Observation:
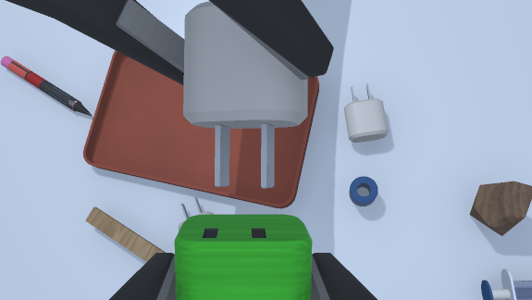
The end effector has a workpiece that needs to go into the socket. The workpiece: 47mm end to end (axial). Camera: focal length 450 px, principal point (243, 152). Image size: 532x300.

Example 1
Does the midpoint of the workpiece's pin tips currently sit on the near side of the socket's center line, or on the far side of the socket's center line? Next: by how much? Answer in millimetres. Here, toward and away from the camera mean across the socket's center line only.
0 mm
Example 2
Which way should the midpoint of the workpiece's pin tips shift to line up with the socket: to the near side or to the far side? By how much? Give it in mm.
0 mm
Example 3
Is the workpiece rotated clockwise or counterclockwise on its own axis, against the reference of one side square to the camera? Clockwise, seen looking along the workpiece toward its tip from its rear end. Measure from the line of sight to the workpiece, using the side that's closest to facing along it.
clockwise
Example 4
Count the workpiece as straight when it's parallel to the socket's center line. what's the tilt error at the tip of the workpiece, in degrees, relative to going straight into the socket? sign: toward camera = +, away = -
+9°
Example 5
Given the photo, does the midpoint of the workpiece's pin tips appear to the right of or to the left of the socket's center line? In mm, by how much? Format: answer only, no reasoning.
right, 3 mm
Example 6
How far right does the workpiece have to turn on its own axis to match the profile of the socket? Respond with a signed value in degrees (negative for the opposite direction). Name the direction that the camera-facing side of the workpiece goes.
21
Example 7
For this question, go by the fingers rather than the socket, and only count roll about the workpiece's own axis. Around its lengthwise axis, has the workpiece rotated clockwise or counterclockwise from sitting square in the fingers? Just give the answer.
counterclockwise
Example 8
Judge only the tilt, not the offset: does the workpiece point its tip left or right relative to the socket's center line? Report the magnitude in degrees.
left, 1 degree
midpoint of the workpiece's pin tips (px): (244, 187)
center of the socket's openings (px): (234, 233)
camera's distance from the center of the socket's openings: 12.1 cm
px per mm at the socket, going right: 3.8
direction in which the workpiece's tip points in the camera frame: [-0.01, 1.00, -0.04]
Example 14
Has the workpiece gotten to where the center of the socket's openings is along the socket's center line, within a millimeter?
no
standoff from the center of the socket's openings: 12 mm
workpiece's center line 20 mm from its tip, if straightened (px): (244, 110)
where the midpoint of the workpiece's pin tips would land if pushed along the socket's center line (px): (244, 233)
